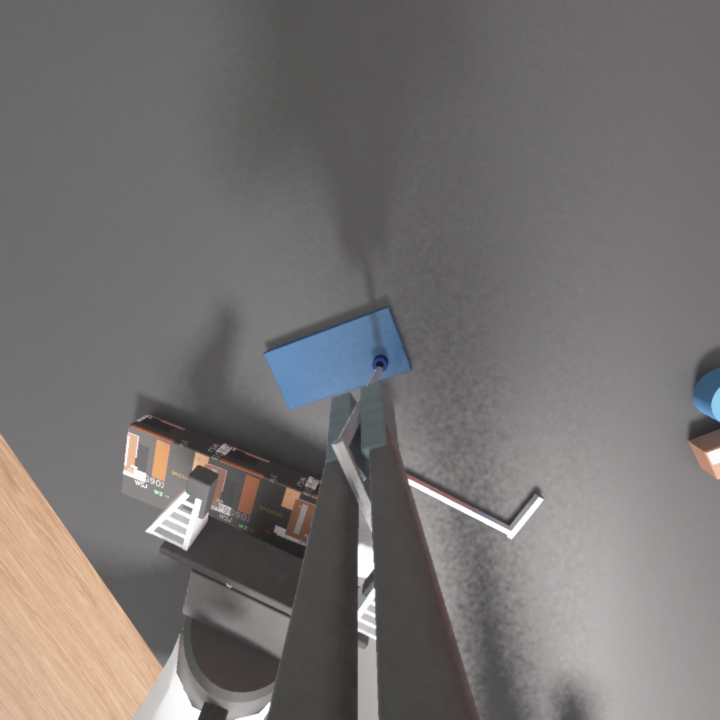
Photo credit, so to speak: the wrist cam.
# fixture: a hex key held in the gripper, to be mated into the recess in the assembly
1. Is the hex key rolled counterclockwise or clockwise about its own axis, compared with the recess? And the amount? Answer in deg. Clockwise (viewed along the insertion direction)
Hard to tell from this view: somewhere between 3° clockwise and 29° counterclockwise. I'd look again from closer, or from another side.
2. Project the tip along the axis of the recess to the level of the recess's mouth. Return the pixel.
(380,366)
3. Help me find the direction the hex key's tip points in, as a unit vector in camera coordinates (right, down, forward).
[0.19, -0.25, 0.95]
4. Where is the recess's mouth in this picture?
(379,365)
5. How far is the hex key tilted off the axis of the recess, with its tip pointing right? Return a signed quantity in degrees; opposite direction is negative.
2
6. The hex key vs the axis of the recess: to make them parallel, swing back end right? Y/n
Yes
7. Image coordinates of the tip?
(379,370)
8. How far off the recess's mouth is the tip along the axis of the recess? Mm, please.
6.3 mm
